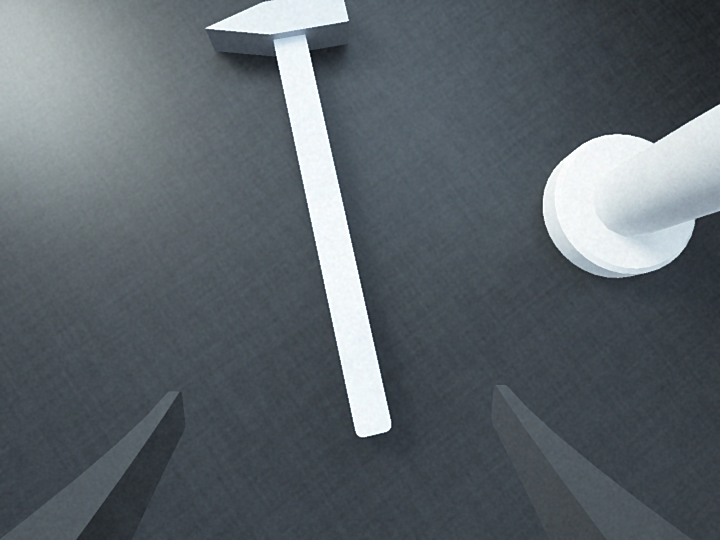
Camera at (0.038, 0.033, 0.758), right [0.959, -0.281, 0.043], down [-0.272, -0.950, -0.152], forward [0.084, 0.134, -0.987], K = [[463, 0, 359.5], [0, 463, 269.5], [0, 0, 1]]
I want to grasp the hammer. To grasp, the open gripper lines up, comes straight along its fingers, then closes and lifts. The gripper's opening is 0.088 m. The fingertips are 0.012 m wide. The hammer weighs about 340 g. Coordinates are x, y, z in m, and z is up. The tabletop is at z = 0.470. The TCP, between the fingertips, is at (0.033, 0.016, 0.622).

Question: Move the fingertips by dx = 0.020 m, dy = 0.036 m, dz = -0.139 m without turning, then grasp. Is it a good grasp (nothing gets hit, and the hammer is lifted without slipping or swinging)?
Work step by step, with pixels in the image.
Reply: Open fingertips: (281, 304) and (429, 302)
Their height above the table: 0.013 m
Way in: clear.
The fingers overlap it by 0.008 m from their tips.
Width at the pads: 0.023 m
Once gripped, the pads press on it about 15° from head-on.
Weight: about 340 g
Center of mass: (297, 56)
That's more twist than the pads can resist.
Answer: No.
